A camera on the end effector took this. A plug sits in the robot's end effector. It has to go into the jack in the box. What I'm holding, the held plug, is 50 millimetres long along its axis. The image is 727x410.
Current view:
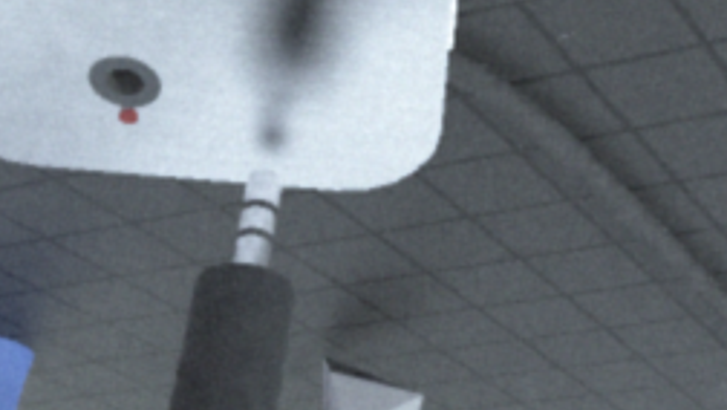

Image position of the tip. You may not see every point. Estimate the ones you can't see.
[265, 176]

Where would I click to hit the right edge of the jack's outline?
[143, 86]

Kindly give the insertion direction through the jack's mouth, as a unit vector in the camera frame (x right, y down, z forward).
[0.00, -0.70, 0.71]

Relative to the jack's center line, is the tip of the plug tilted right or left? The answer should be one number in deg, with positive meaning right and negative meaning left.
-1

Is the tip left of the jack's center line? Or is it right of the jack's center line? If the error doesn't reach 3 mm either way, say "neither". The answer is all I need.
Right

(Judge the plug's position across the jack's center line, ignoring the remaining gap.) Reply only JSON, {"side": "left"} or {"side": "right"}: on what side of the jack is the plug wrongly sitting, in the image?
{"side": "right"}

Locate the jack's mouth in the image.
[124, 81]

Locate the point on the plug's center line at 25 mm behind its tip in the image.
[227, 391]

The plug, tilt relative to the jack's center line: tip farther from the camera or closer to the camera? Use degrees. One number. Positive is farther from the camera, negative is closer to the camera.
-4

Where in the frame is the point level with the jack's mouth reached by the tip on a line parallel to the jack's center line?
[268, 159]

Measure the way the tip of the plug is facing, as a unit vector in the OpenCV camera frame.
[0.00, -0.75, 0.66]

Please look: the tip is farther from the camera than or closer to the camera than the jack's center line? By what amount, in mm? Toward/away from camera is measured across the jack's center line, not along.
Farther, 6.4 mm

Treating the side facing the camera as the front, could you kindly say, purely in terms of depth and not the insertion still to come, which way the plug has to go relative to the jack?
Toward the front

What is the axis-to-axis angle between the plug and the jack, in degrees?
5°
